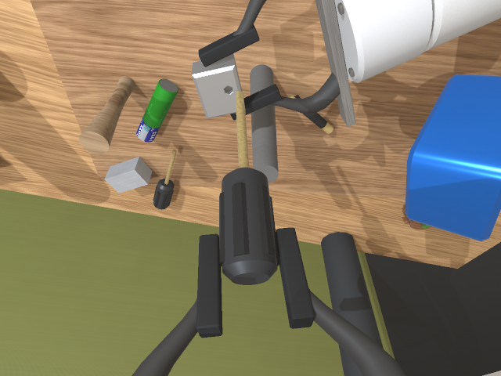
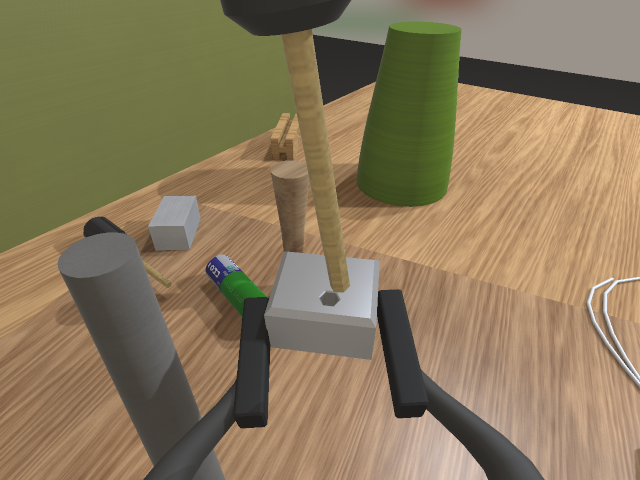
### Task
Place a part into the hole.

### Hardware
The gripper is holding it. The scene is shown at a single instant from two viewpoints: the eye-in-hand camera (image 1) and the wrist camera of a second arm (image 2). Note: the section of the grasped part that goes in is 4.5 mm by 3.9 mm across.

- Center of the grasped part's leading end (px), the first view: (239, 93)
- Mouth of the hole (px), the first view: (228, 90)
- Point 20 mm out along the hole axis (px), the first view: (230, 110)
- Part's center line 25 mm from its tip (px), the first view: (241, 128)
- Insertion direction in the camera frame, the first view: [-0.09, -0.72, 0.69]
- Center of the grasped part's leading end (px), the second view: (340, 286)
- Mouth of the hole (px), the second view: (329, 298)
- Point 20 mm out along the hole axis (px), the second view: (329, 240)
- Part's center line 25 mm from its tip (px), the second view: (323, 191)
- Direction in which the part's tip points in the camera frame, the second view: [0.15, 0.78, 0.60]
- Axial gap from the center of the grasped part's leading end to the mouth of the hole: 12 mm
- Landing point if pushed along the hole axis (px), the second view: (339, 319)
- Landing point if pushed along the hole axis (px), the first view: (238, 82)
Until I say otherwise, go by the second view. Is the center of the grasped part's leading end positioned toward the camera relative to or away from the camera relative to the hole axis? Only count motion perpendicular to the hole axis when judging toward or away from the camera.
Toward
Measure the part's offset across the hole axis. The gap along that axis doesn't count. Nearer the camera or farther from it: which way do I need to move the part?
Farther from it.
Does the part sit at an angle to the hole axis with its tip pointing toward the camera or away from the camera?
Toward
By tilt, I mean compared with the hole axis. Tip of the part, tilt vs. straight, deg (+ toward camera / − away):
4°
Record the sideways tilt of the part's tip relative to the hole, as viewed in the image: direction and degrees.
Right, 8°
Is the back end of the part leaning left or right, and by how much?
Left, 8°
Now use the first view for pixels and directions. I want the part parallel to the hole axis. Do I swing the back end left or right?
Right
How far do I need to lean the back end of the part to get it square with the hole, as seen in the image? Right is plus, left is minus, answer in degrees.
2°
